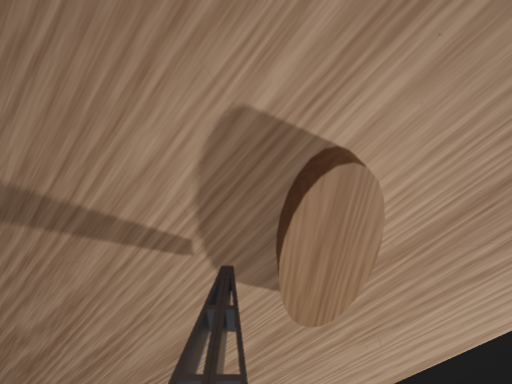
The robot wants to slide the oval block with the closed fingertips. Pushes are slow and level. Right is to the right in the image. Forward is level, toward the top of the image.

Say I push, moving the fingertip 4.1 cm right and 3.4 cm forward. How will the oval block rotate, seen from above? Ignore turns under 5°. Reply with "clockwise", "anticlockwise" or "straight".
clockwise
